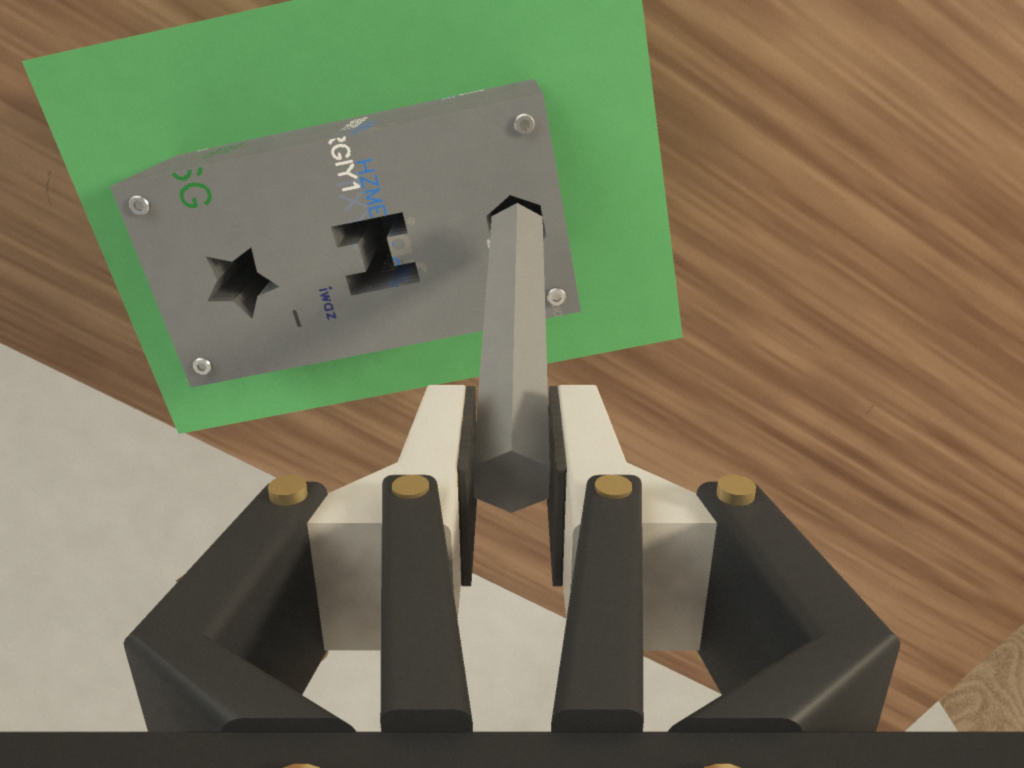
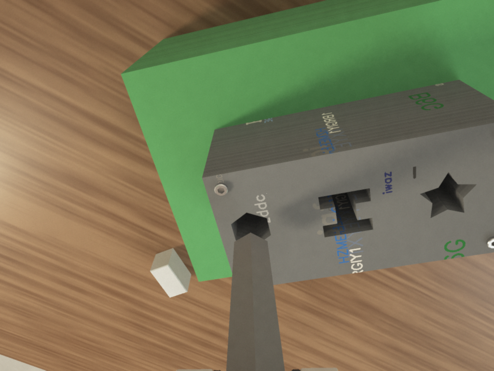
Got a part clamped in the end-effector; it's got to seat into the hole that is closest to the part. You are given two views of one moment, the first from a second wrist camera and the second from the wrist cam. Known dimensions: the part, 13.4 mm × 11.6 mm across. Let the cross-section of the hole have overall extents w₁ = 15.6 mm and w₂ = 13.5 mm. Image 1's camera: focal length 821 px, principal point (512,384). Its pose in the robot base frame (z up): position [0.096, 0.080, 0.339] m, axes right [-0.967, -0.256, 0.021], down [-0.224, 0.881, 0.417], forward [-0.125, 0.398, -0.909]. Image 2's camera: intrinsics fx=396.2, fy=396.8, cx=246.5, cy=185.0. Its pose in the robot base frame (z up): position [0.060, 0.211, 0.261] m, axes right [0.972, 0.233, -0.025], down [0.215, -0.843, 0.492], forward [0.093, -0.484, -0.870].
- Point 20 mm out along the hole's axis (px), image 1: (518,248)
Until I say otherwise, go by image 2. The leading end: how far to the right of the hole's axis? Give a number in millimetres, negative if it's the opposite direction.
0
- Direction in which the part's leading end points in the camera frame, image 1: [0.02, -0.62, 0.79]
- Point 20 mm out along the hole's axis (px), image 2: (250,265)
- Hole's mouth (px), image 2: (251,229)
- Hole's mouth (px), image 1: (516,226)
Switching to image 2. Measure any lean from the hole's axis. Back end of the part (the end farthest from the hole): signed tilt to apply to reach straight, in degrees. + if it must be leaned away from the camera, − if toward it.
13.7°
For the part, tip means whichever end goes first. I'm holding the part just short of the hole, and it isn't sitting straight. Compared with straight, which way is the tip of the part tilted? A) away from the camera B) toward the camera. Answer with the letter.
A
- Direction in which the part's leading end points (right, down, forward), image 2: [-0.01, -0.27, 0.96]
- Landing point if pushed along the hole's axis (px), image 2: (251,233)
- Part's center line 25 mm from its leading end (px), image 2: (252,287)
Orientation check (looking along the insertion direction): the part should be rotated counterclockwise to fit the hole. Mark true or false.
True
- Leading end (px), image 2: (250,250)
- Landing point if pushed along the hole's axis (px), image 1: (515,219)
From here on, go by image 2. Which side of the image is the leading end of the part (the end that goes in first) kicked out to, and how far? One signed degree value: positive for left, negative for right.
1.5°
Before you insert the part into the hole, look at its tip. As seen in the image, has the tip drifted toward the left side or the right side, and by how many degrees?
The left side, 1.5 degrees
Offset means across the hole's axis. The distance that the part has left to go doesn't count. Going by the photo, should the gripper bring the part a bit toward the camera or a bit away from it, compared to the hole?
A bit toward the camera, 2 mm.
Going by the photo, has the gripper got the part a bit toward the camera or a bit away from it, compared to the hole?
A bit away from the camera, 2 mm.
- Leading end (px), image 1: (517,229)
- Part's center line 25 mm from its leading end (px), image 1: (515,286)
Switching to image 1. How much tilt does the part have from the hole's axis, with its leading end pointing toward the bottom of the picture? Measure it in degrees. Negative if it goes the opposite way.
-13.6
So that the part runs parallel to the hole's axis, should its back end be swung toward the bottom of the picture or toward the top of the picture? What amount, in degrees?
13.6 degrees up
